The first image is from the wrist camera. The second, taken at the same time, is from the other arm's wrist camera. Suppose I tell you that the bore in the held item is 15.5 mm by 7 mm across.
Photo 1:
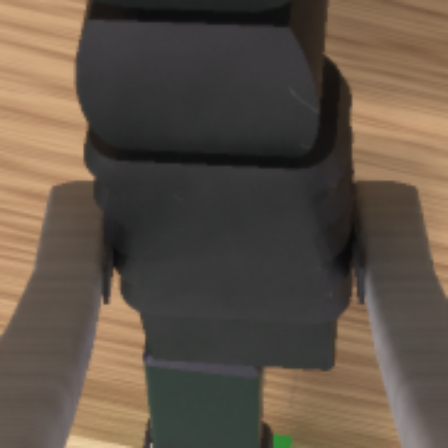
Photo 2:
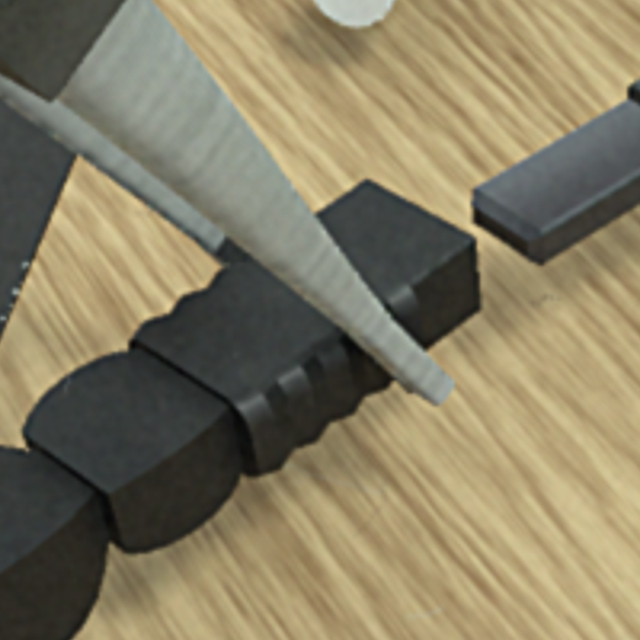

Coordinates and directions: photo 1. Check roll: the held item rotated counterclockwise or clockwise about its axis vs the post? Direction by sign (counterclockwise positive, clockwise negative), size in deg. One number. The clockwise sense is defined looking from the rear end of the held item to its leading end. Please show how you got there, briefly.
Across its leading end, its midline runs from (156, 309) to (338, 320)
Matched to the post, that would run from (156, 308) to (337, 322)
So it's rolled about 1° counterclockwise
=> 1
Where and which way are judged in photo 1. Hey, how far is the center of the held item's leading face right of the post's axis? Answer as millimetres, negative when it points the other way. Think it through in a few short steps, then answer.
Leading end at (246, 315), post at (204, 342)
Gap along the axis ≈ 9.4 mm
Pushed straight on, it lands at (246, 348)
Its miss has a component of 41.6 px right
Scale that way ≈ 8.22 px/mm
Offset = 41.6 / 8.22 = 5.1 mm
=> 5.1
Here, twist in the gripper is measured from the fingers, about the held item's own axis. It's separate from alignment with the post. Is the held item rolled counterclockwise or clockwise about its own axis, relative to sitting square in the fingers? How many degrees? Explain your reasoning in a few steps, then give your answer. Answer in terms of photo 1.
Across its leading end, its midline runs from (156, 309) to (338, 320)
Square in the fingers, that would run from (155, 318) to (338, 311)
So it's rolled about 6° clockwise
=> clockwise, 6 degrees
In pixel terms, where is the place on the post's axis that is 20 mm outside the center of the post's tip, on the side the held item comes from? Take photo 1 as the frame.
(201, 266)
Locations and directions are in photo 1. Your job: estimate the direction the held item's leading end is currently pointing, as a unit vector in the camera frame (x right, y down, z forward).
[0.08, 0.62, 0.78]
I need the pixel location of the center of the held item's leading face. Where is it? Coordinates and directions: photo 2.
(424, 243)
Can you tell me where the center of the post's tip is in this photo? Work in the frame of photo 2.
(499, 231)
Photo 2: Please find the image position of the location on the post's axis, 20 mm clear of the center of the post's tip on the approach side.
(391, 296)
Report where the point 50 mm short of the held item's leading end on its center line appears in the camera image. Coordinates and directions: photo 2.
(152, 437)
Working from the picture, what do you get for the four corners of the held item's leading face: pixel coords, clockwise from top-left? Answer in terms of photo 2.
(365, 175), (478, 236), (483, 312), (375, 250)
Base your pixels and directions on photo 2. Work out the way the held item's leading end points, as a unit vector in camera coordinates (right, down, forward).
[0.67, -0.61, 0.43]
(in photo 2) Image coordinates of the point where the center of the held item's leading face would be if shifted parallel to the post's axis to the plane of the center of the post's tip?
(474, 214)
